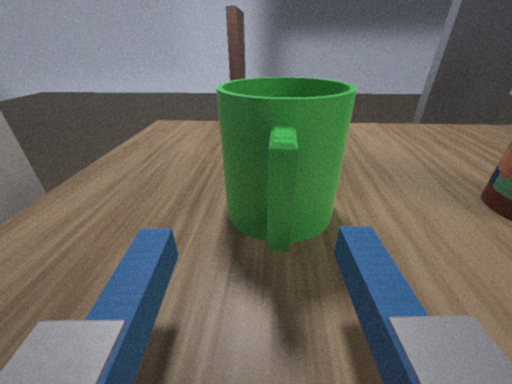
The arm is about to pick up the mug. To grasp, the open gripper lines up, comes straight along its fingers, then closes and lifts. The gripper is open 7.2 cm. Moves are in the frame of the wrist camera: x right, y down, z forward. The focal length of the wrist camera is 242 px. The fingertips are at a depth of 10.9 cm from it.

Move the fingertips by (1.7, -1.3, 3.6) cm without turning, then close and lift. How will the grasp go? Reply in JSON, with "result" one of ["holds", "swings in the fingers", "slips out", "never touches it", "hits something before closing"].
{"result": "holds"}
